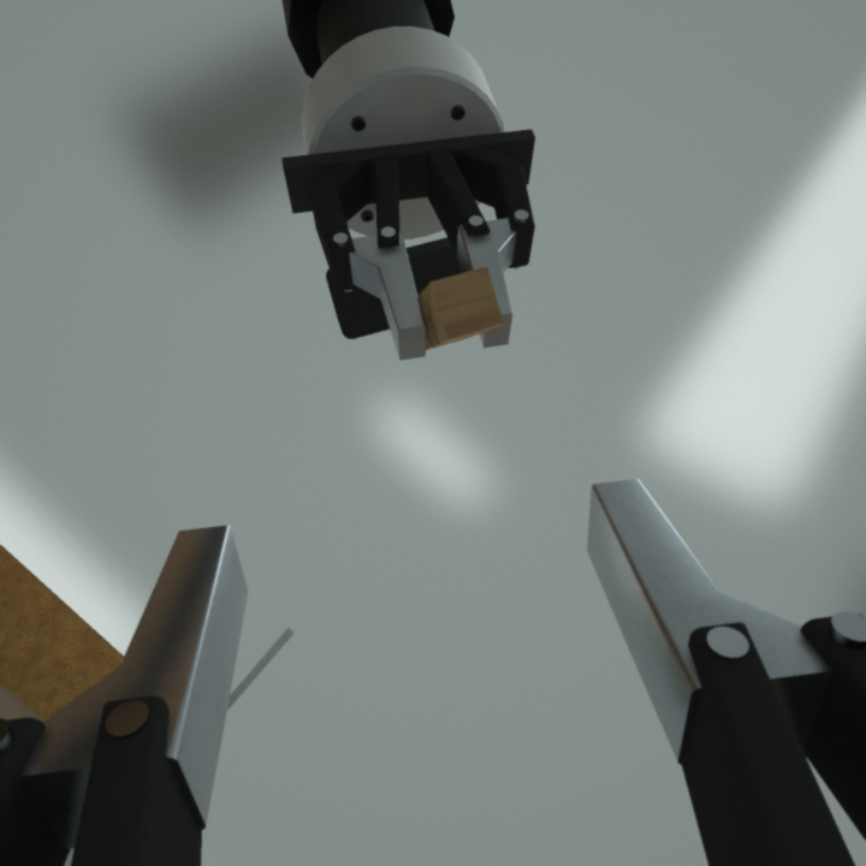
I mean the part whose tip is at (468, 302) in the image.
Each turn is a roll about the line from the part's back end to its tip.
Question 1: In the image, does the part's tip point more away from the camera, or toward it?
Toward
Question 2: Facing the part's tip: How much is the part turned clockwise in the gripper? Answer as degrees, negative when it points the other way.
-8
